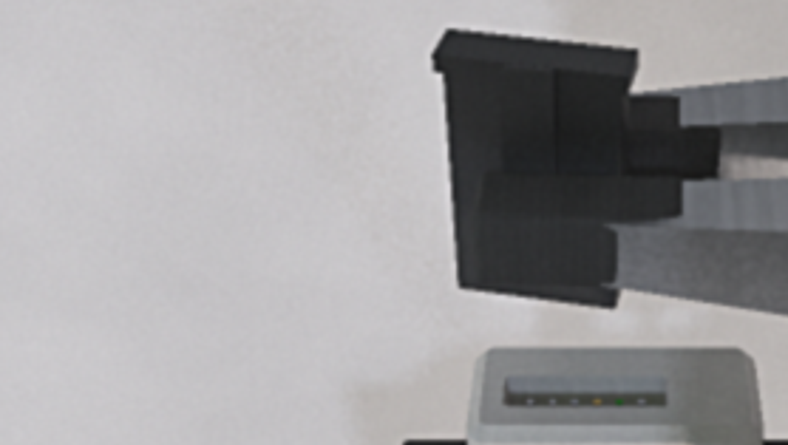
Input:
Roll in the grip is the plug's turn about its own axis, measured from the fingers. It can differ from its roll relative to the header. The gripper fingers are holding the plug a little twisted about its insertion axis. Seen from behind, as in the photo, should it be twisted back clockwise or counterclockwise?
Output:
Counterclockwise

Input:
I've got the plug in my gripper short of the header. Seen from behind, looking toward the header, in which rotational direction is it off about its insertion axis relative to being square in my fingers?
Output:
Clockwise

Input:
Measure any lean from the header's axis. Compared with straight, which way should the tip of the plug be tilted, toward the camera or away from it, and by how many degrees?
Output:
Toward the camera, 4°

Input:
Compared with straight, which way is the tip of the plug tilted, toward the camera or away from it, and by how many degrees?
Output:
Away from the camera, 4°

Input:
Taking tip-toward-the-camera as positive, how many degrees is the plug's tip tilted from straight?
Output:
-4 degrees

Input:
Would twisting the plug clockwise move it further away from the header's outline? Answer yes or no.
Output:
Yes

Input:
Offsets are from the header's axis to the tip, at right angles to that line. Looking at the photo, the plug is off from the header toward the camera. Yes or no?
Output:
No

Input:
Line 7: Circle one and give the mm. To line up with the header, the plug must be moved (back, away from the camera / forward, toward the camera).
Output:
Forward, toward the camera, 7 mm

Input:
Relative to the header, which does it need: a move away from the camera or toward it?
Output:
toward

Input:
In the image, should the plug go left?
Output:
No

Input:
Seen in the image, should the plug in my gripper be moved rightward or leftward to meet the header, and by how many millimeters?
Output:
Rightward, 5 mm
